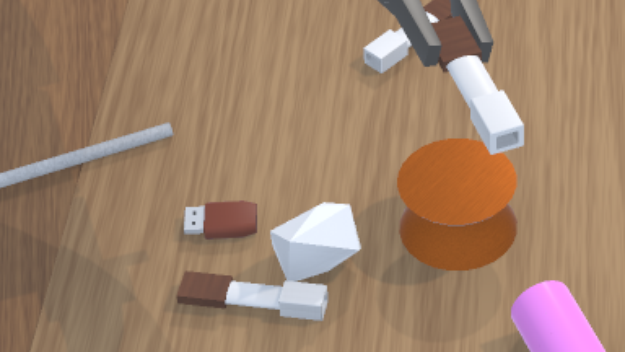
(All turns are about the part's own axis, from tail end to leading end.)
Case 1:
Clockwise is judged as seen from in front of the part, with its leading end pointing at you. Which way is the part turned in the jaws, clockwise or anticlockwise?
anticlockwise
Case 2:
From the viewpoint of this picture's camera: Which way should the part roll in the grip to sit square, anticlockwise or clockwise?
clockwise
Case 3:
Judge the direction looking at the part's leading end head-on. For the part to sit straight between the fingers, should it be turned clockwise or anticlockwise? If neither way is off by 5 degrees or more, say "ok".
clockwise
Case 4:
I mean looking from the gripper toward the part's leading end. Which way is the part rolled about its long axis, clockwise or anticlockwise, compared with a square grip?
clockwise
